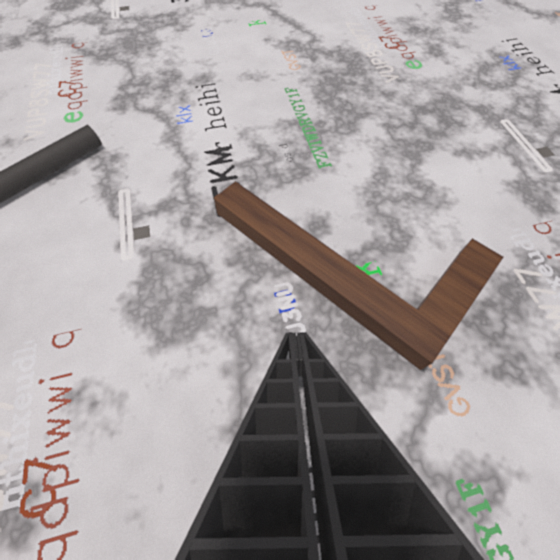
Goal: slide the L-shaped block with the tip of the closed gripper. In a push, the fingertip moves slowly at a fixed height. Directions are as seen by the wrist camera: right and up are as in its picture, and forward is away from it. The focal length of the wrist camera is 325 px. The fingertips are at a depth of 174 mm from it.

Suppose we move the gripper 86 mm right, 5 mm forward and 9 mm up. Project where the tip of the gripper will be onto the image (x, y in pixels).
(451, 321)

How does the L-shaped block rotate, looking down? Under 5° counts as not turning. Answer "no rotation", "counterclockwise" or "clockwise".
counterclockwise
